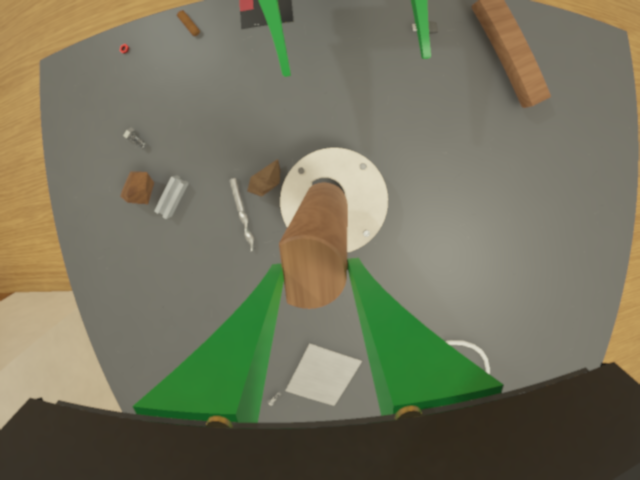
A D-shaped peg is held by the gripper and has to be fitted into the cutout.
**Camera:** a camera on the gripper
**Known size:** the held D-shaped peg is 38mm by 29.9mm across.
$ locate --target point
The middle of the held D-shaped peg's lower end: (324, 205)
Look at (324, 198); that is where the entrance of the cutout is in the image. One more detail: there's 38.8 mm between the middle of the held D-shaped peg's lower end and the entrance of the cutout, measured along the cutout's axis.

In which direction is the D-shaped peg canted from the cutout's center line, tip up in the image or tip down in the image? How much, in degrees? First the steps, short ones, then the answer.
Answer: Tip at (324, 205)
50 mm back along its center line: (319, 224)
If it were straight, that would be at (326, 217)
The difference has a component of 7.0 px down in the image
At about 1.48 px/mm, that's 7.0 / 1.48 = 4.7 mm
Its back end leans asin(4.7 / 50) = 5° that way, so its tip points up in the image
Final answer: 5° up
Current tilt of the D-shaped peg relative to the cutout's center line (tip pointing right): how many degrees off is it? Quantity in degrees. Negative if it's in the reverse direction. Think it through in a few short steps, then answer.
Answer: Tip at (324, 205)
50 mm back along its center line: (319, 224)
If it were straight, that would be at (326, 217)
The difference has a component of 7.1 px left
At about 1.51 px/mm, that's 7.1 / 1.51 = 4.7 mm
Its back end leans asin(4.7 / 50) = 5° that way, so its tip points right
Final answer: 5
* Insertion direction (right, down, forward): [-0.01, -0.26, 0.96]
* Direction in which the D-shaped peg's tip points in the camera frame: [0.08, -0.35, 0.93]
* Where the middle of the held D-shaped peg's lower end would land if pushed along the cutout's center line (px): (323, 198)
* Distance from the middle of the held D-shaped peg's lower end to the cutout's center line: 1.7 mm
